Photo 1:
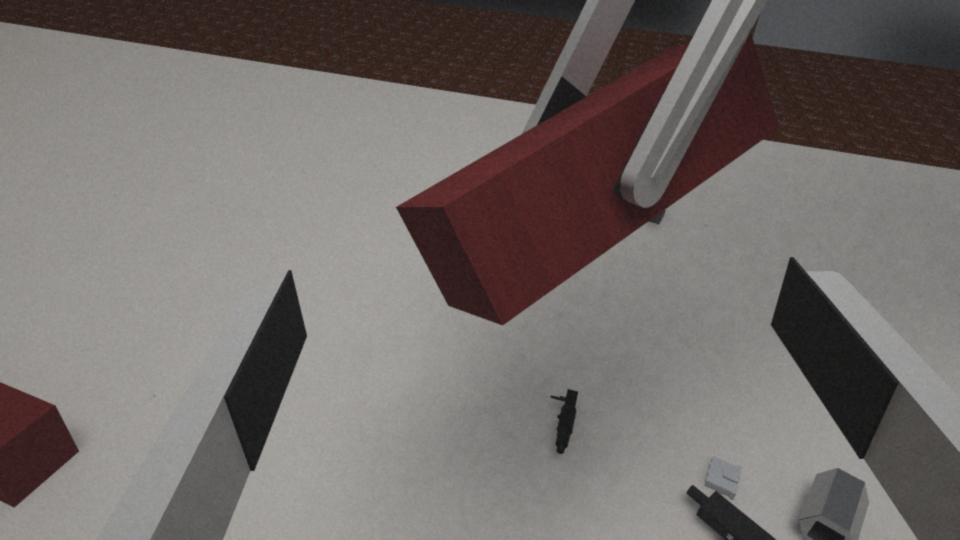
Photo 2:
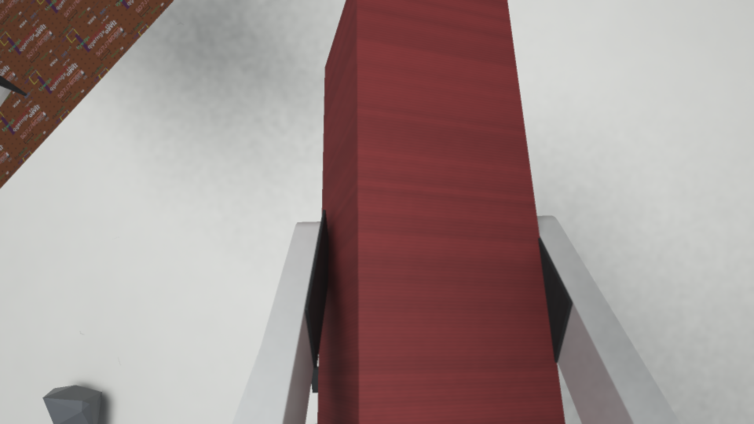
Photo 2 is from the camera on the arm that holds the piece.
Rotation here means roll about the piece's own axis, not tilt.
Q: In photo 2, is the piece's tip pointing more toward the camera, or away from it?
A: Away

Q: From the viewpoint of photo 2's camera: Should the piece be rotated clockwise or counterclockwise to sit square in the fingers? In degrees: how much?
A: 18° counterclockwise
